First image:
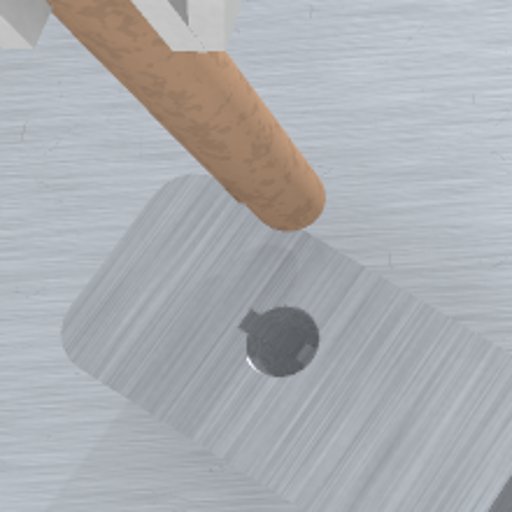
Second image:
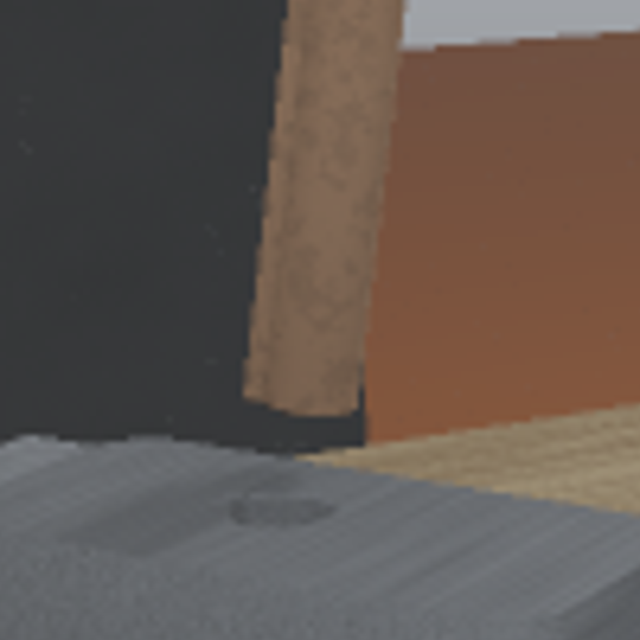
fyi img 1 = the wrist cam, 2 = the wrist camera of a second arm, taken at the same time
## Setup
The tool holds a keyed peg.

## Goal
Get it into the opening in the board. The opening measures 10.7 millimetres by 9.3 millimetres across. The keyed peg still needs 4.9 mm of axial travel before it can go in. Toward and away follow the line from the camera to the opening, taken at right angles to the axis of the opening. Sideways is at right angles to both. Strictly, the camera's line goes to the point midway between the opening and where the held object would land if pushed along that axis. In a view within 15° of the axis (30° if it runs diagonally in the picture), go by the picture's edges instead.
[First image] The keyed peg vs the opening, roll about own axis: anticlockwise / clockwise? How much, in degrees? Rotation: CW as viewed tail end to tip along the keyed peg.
anticlockwise, 29 degrees
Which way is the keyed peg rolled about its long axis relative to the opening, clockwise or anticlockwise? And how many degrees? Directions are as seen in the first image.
anticlockwise, 29 degrees
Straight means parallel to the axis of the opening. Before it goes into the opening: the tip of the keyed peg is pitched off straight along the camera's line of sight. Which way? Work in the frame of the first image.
Away from the lens
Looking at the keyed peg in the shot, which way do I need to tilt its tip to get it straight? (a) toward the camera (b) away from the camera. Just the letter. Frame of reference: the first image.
a
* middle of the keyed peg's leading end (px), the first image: (289, 198)
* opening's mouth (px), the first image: (281, 341)
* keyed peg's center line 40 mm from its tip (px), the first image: (139, 21)
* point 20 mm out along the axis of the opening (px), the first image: (196, 292)
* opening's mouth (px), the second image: (280, 510)
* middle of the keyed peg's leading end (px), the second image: (308, 402)
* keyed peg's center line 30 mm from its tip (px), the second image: (346, 84)
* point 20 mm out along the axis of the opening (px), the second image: (277, 286)
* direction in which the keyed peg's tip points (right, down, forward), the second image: [-0.14, 0.97, 0.20]
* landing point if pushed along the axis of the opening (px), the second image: (309, 454)
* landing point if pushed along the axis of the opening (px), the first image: (306, 213)
